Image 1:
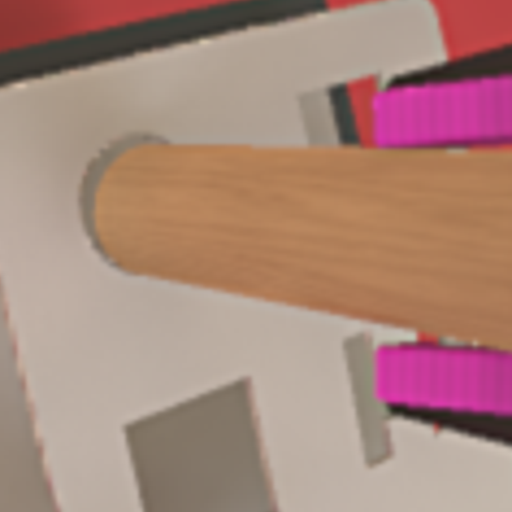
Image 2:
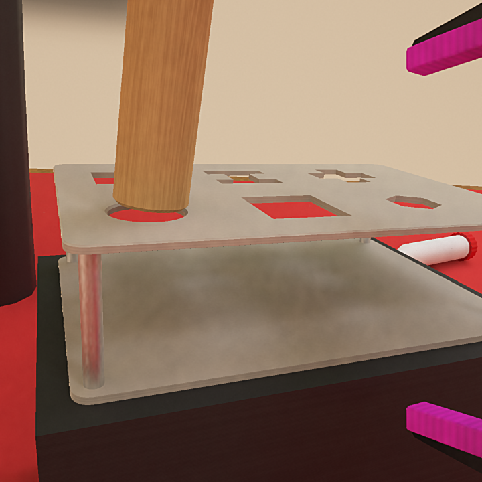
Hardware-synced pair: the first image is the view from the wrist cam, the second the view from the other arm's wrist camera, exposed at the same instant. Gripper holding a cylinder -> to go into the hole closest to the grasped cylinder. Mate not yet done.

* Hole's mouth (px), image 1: (142, 203)
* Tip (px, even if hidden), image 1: (148, 209)
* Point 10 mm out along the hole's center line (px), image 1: (176, 201)
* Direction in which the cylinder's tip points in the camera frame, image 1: [-0.38, -0.09, 0.92]
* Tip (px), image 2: (150, 203)
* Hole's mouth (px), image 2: (147, 210)
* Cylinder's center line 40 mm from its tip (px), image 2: (167, 40)
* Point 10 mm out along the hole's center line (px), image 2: (147, 173)
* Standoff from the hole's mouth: 2.1 mm
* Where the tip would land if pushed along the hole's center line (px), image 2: (150, 210)
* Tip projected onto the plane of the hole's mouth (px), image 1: (142, 210)
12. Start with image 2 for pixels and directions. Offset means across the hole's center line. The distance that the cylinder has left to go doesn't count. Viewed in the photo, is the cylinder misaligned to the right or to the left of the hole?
Right
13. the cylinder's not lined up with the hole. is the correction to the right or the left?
to the left
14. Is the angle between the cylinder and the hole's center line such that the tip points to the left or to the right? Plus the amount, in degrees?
Left, 5°
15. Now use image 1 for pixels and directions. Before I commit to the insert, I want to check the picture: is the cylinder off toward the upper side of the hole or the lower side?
It's off toward the lower side in the picture.
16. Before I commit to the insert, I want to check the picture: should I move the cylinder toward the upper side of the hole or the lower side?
Move it toward the upper side in the picture.
